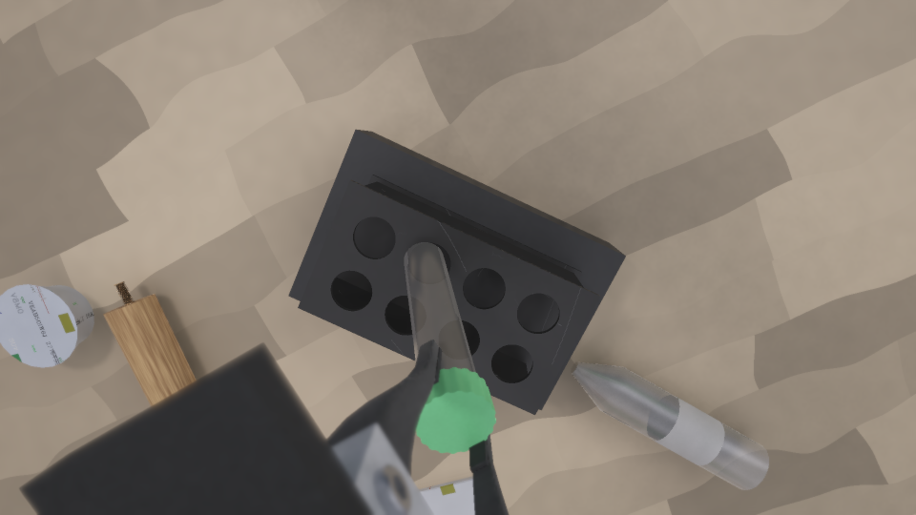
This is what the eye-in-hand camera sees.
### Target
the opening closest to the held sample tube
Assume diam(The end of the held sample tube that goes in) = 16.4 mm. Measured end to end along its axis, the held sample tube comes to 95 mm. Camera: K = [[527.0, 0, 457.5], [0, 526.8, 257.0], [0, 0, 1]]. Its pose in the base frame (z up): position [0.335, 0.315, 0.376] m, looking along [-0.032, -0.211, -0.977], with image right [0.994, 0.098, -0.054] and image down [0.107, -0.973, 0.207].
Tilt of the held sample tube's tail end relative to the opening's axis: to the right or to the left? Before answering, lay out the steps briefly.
Leading end at [423, 259]
50 mm back along its center line: [436, 325]
If it were straight, that would be at [405, 292]
The difference has a component of 30.2 px to the right
At about 3.09 px/mm, that's 30.2 / 3.09 = 9.8 mm
Its tail end leans asin(9.8 / 50) = 11° that way, so its leading end points to the left
Answer: right

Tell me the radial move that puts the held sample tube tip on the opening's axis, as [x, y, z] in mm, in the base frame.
[2.3, -2.1, 0.0]

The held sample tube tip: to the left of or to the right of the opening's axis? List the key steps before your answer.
Leading end at [423, 259], opening at [429, 263]
Gap along the axis ≈ 2.6 mm
Pushed straight in, it lands at [424, 258]
Its miss has a component of 4.9 px to the left
Scale that way ≈ 2.39 px/mm
Offset = 4.9 / 2.39 = 2.1 mm
Answer: left

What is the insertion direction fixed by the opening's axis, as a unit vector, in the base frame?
[0.00, 0.00, -1.00]

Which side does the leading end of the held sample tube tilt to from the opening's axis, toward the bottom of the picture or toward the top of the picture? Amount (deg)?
14° up

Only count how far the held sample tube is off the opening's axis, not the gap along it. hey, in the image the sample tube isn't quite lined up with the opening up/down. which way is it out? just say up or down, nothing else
up

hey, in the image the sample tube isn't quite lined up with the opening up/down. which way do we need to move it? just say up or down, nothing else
down
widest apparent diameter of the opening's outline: 43 px
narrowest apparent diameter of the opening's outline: 41 px
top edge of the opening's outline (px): [429, 242]
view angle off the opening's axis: 14°
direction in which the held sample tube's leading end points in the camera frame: [-0.14, -0.43, 0.89]
